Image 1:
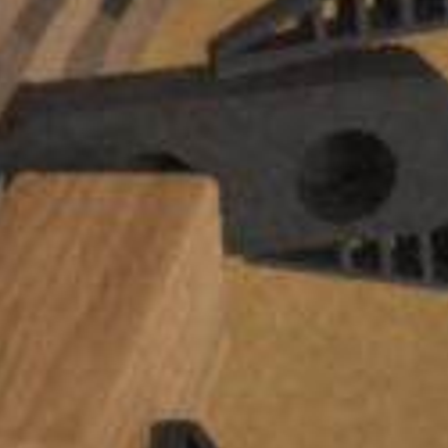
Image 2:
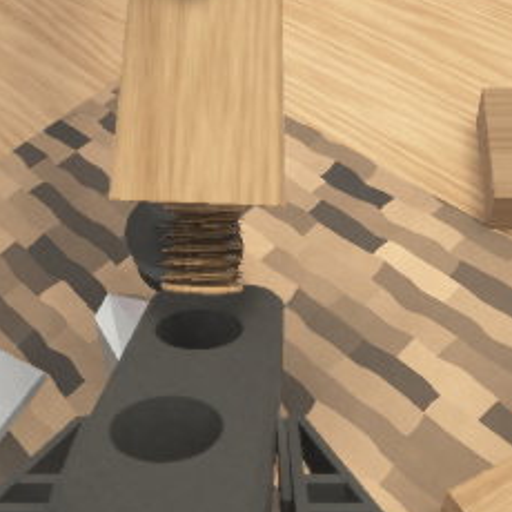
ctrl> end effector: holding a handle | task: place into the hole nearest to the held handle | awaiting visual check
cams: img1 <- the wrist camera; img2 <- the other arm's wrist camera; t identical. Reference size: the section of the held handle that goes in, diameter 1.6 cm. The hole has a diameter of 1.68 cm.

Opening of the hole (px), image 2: x=199, y=328
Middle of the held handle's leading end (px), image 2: x=202, y=289
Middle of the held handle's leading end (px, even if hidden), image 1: x=143, y=217
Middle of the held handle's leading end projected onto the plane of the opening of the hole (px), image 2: x=202, y=324
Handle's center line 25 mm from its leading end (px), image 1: x=106, y=298
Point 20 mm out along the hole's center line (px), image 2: x=197, y=228
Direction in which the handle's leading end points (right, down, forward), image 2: [-0.04, 1.00, 0.08]
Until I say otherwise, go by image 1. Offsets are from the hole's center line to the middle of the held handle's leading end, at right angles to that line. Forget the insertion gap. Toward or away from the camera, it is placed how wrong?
Too much toward the camera
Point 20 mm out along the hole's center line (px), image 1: x=165, y=256
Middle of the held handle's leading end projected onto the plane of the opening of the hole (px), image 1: x=139, y=198
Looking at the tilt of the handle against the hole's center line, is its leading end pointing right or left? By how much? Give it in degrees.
17 deg right
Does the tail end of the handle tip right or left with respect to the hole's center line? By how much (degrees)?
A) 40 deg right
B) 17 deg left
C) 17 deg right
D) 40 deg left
B
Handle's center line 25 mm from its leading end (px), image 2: x=206, y=155
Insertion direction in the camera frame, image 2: [-0.01, 0.93, 0.37]
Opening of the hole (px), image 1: x=151, y=199
